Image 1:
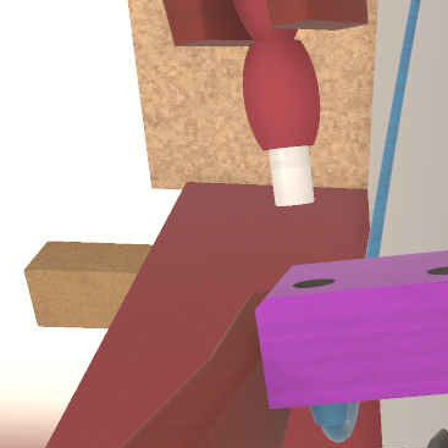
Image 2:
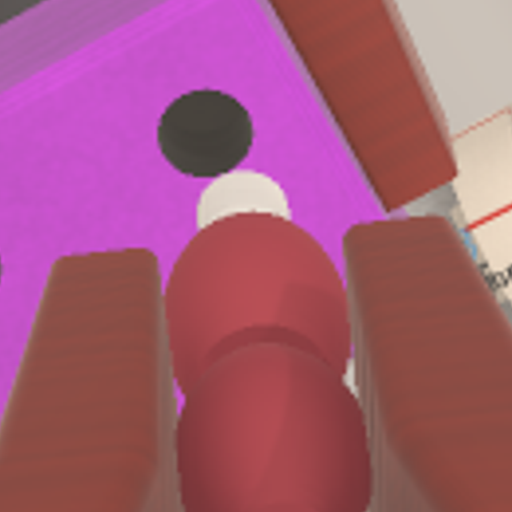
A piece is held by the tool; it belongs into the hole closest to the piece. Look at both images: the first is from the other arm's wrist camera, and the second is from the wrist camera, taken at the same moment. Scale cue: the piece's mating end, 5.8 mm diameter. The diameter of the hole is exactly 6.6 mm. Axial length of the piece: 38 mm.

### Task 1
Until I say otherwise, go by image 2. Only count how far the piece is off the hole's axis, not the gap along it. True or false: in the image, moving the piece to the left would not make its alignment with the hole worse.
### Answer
True
